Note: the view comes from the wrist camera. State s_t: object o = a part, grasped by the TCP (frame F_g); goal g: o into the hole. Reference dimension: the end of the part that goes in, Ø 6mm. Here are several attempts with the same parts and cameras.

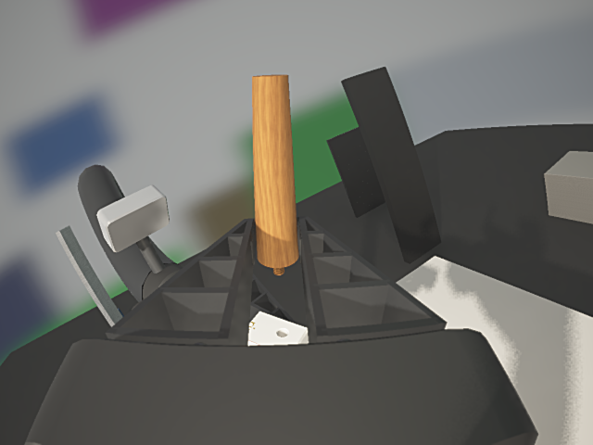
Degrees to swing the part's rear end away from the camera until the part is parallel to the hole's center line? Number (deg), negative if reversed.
0
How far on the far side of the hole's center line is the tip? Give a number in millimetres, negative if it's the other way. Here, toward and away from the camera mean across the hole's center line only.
0.0
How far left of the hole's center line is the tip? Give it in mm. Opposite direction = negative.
0.0
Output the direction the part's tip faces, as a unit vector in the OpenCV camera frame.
[0.01, 0.88, 0.48]

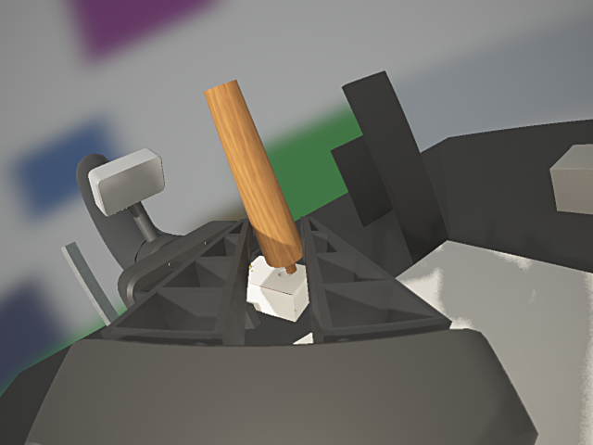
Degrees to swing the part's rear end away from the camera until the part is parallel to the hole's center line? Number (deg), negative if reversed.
1
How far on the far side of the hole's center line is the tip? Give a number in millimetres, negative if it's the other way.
0.3
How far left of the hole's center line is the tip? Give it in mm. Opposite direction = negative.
-3.8
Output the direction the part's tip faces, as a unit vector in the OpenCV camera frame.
[0.31, 0.85, 0.44]

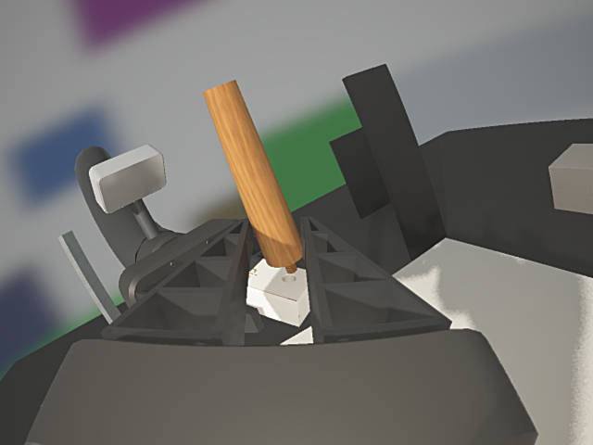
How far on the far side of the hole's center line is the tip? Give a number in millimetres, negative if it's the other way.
1.3
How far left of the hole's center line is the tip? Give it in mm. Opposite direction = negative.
-1.8
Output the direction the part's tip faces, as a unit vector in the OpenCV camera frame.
[0.31, 0.84, 0.44]

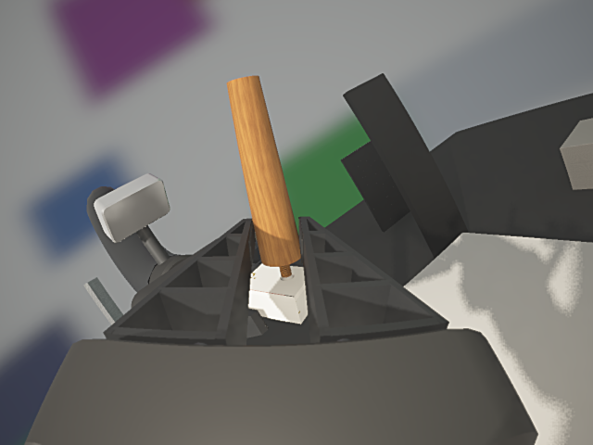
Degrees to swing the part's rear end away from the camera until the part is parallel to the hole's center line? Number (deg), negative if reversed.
-4
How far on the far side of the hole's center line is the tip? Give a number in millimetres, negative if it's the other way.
-1.5
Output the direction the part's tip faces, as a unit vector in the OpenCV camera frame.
[0.19, 0.93, 0.32]

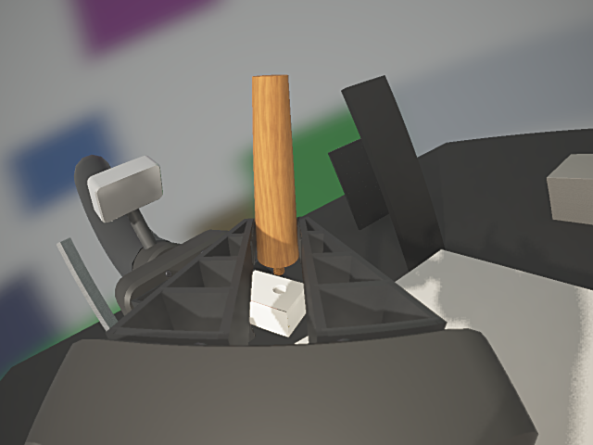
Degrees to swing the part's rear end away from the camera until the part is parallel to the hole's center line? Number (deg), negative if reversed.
3
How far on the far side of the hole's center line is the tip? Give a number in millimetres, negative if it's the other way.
2.0
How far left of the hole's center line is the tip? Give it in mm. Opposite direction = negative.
-0.1
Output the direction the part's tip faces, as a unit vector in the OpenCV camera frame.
[0.01, 0.88, 0.48]

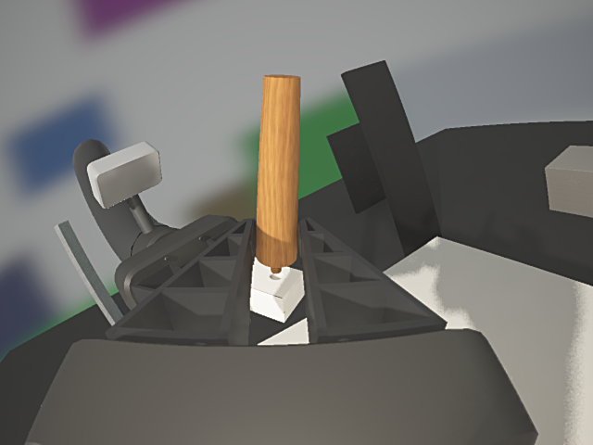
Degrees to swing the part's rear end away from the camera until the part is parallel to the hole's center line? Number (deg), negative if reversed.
3
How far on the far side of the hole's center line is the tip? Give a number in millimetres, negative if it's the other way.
-4.8
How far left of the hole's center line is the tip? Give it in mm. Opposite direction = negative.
-0.1
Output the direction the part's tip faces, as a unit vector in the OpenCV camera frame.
[-0.05, 0.86, 0.51]

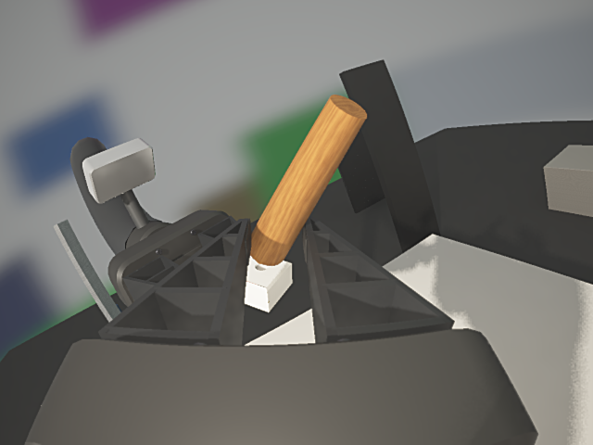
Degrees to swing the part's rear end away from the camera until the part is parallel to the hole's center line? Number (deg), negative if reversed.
22
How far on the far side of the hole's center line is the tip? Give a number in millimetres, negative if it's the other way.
-3.7
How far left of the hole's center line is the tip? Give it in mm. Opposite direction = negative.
0.6
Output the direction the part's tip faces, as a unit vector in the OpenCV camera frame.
[-0.39, 0.63, 0.67]

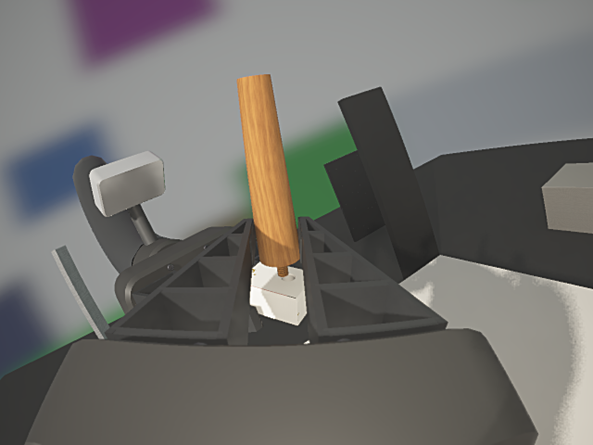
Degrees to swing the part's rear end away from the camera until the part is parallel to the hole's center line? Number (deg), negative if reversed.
-1
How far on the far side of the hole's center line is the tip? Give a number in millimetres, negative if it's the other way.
-1.3
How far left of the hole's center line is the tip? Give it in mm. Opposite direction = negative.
2.5
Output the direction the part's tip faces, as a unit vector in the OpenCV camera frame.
[0.12, 0.92, 0.38]
